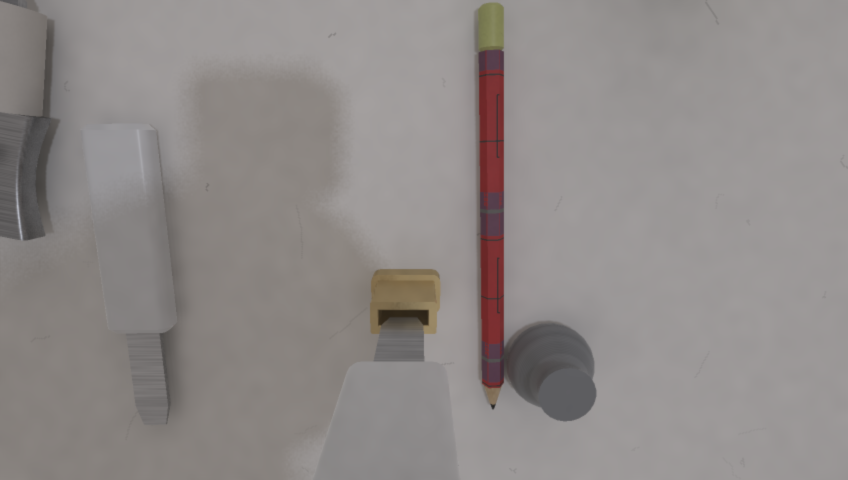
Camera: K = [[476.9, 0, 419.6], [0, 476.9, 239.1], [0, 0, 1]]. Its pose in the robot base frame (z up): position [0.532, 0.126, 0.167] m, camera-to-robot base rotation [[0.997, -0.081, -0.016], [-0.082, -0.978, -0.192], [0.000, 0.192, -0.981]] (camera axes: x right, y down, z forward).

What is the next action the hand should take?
It's lined up and straight, so guide it straight in.
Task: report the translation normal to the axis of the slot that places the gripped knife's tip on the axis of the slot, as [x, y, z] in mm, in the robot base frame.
[0.0, 0.0, 0.0]
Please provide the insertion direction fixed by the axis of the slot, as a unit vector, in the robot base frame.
[0.00, 0.00, -1.00]
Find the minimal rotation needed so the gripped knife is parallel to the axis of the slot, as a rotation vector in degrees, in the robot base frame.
[0, 0, 0]
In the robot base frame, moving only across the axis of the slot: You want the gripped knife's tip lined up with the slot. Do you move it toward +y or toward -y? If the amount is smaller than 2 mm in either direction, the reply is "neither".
neither
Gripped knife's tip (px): (403, 319)
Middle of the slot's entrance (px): (403, 318)
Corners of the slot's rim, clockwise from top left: (378, 310), (428, 310), (428, 325), (378, 325)
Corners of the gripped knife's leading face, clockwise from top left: (389, 317), (417, 317), (417, 320), (389, 320)
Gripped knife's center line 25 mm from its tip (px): (399, 355)
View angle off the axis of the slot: 21°
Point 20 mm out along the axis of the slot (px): (400, 345)
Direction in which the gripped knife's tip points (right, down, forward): [0.00, -0.19, 0.98]
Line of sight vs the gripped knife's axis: 21°
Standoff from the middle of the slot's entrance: 0.7 mm
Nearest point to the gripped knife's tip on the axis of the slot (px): (403, 319)
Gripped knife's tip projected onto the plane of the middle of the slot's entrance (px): (403, 318)
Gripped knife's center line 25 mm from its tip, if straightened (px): (399, 355)
